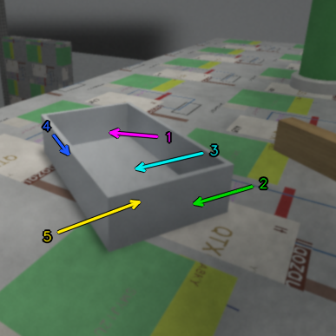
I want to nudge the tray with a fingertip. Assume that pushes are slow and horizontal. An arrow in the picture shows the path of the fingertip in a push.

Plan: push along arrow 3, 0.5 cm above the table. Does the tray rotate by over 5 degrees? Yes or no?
No
